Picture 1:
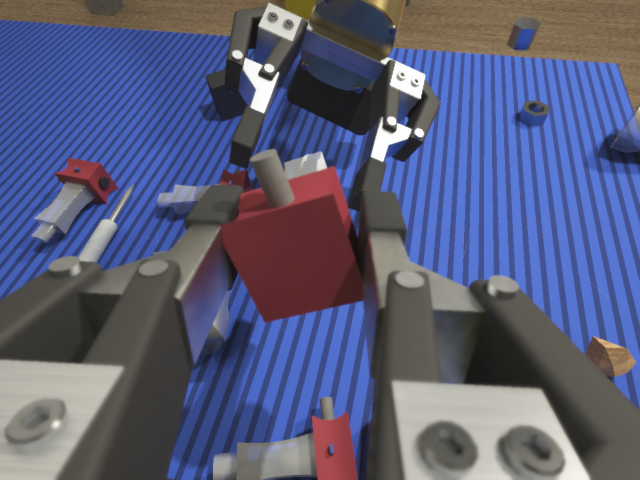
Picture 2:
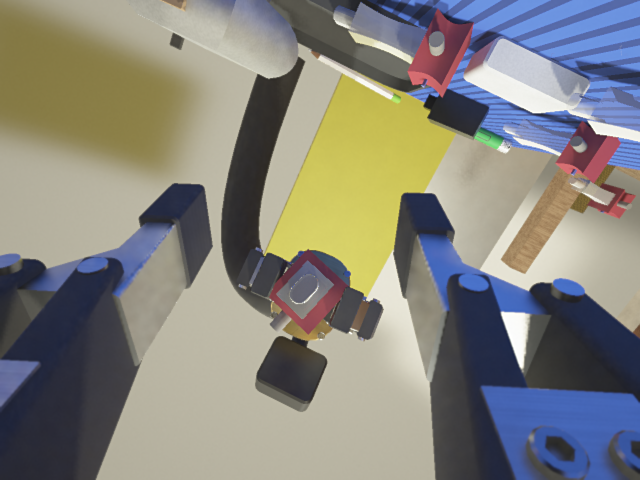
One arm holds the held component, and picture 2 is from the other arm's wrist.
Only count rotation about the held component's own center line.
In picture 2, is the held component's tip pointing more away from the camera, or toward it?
toward
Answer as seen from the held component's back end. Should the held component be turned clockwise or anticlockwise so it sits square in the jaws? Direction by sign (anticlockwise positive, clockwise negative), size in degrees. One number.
-20
